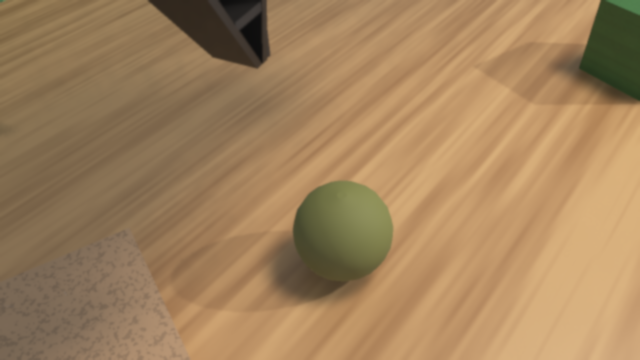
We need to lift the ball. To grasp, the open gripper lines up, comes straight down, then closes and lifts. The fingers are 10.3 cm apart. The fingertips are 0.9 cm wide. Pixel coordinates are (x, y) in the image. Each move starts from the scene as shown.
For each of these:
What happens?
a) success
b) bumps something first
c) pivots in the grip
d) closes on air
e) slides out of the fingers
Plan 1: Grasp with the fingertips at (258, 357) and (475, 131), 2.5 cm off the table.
e
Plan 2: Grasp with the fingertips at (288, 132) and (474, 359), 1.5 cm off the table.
a
